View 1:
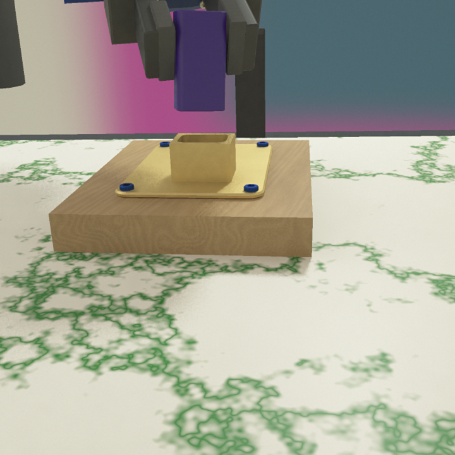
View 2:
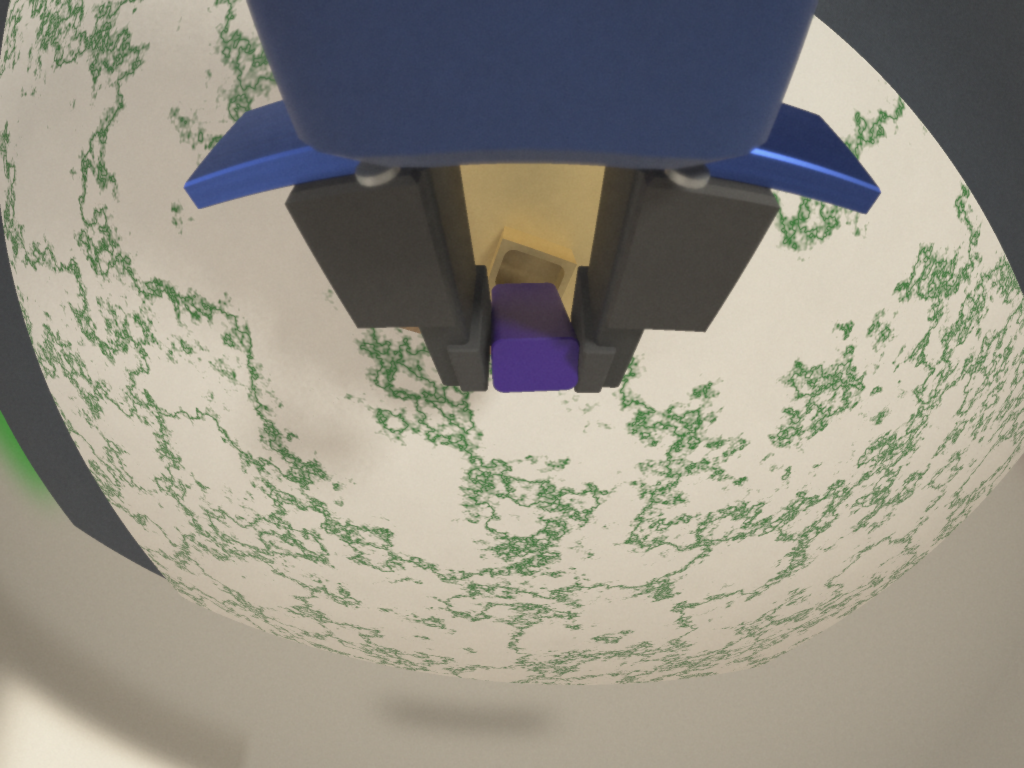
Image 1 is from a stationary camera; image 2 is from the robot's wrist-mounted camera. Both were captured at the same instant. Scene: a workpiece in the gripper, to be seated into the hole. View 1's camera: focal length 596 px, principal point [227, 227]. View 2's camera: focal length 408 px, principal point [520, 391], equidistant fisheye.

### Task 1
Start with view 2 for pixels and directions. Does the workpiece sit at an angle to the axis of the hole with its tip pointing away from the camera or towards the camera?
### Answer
Away

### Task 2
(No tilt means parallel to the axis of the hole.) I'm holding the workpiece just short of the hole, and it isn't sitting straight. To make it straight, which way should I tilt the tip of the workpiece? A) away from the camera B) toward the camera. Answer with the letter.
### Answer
B

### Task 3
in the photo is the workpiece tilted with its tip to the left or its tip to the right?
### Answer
left

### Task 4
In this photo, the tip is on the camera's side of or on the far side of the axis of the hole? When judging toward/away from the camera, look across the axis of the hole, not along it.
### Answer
Far side

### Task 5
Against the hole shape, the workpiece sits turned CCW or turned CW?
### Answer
CCW

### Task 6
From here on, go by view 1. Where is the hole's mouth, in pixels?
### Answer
[203, 138]

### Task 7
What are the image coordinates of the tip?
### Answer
[199, 109]

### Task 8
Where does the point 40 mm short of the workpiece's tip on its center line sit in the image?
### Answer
[199, 12]

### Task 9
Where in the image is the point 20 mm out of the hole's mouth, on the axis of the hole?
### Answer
[201, 93]

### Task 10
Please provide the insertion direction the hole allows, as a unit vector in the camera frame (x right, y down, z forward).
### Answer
[0.03, 0.93, 0.36]

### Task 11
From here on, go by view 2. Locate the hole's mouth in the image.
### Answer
[529, 277]

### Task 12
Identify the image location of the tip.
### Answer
[524, 304]

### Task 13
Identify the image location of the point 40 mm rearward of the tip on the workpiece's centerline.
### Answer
[535, 366]

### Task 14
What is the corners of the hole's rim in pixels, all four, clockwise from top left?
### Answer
[507, 247], [567, 268], [550, 306], [492, 287]

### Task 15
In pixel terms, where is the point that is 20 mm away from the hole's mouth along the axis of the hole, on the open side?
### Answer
[530, 301]

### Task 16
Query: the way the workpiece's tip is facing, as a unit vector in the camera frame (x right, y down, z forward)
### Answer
[-0.06, -0.55, 0.83]

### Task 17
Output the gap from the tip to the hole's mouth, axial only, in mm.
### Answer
13.6 mm

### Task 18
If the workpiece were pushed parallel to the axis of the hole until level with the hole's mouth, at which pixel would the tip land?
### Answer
[524, 287]

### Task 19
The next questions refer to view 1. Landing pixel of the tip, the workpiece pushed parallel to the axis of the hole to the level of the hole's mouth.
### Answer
[200, 140]
